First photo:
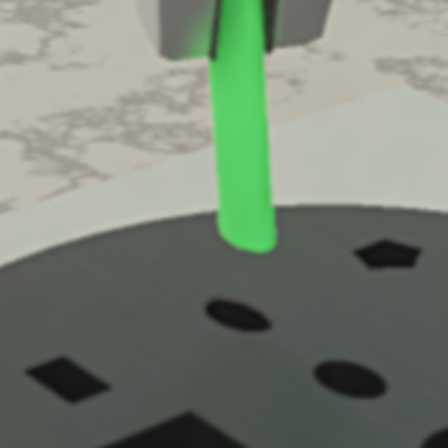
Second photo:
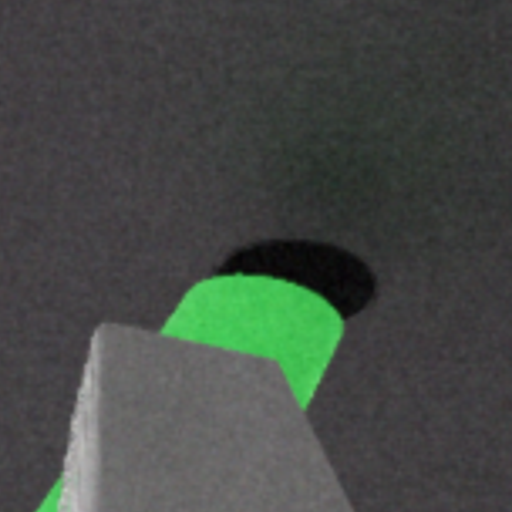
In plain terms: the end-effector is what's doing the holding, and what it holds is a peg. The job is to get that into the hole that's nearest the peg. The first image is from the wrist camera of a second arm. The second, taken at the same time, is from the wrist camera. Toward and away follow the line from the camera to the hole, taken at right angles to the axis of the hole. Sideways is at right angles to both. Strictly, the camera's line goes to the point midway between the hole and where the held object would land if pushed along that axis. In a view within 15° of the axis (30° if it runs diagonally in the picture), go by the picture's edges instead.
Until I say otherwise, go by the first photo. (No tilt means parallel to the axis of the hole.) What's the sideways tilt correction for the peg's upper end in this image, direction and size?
Right, 2°
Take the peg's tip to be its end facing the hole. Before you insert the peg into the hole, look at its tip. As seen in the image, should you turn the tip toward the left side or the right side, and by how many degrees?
The left side, 2 degrees
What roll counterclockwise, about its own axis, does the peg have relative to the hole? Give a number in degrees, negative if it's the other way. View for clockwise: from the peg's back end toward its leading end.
-9
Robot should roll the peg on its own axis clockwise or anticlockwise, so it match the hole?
anticlockwise
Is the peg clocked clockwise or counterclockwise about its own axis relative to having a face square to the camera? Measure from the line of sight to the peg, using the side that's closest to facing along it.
Counterclockwise
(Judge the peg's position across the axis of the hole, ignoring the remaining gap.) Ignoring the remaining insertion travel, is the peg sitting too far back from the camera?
Yes.
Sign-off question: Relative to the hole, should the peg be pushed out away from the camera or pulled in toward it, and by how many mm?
In toward the camera, 0.9 mm
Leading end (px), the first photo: (247, 238)
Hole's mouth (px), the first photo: (237, 313)
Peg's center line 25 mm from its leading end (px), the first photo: (234, 36)
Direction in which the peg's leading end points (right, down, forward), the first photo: [0.02, 0.87, 0.49]
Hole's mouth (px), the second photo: (292, 287)
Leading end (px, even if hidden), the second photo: (264, 313)
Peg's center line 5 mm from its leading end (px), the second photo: (245, 345)
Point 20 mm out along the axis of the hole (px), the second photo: (225, 405)
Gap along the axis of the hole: 0.95 cm
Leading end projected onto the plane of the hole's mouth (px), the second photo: (293, 263)
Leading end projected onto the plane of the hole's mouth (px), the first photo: (249, 310)
